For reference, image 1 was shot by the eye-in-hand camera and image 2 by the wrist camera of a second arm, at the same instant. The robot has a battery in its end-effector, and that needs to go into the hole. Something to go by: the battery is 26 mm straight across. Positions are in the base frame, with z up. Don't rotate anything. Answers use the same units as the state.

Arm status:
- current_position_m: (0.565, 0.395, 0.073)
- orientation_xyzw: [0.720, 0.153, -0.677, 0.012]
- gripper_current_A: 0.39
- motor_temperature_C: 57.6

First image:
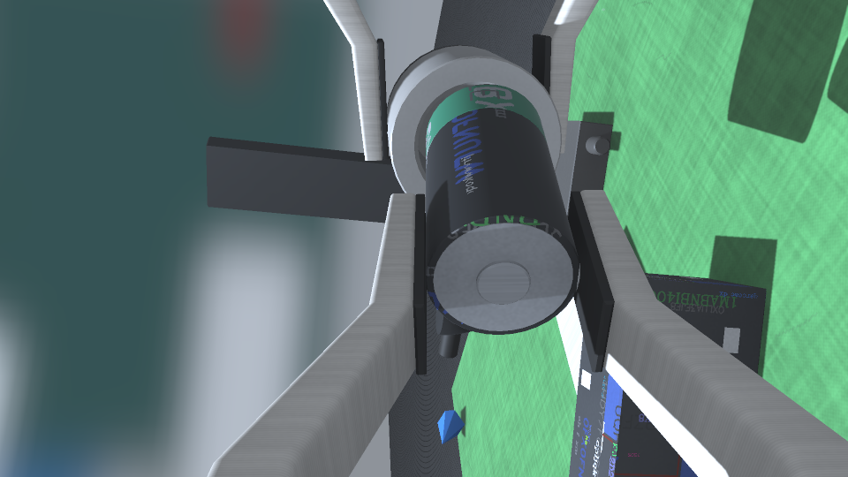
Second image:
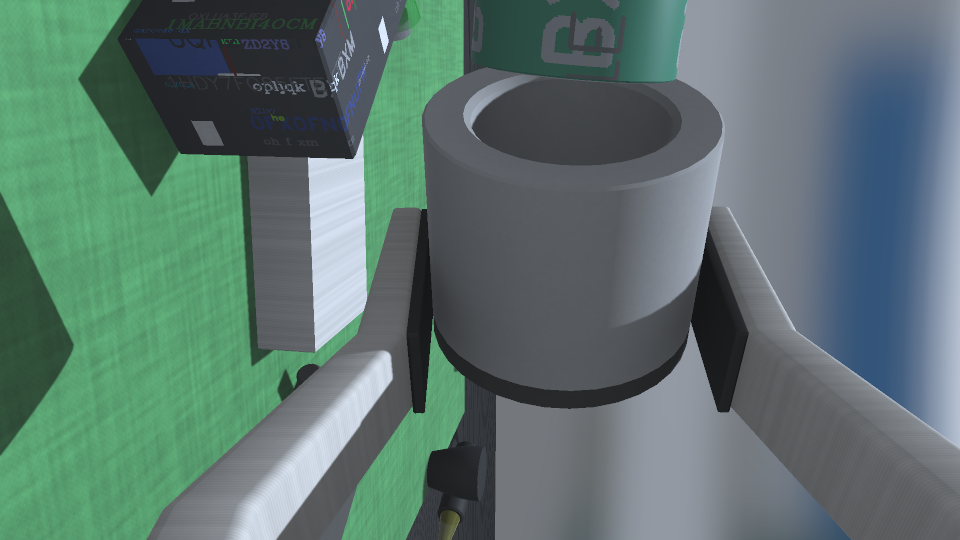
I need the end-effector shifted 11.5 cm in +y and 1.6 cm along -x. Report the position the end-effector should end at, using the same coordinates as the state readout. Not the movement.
(0.549, 0.510, 0.073)
